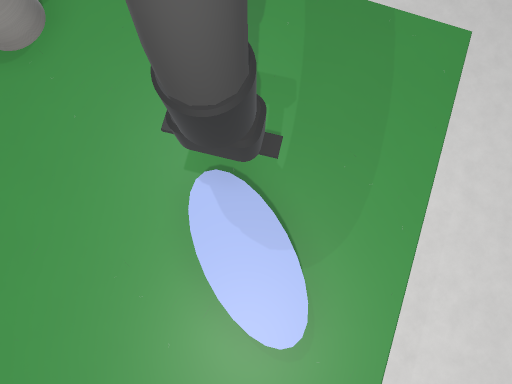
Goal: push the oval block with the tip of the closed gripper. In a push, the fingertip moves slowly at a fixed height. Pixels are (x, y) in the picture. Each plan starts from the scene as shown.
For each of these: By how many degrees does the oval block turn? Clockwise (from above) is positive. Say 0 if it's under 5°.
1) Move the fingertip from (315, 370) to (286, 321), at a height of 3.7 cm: 0
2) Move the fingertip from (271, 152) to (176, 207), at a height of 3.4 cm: -34
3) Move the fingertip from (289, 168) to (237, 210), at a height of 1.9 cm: -19
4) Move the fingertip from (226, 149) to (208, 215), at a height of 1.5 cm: -15
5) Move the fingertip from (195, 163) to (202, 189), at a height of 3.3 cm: 0
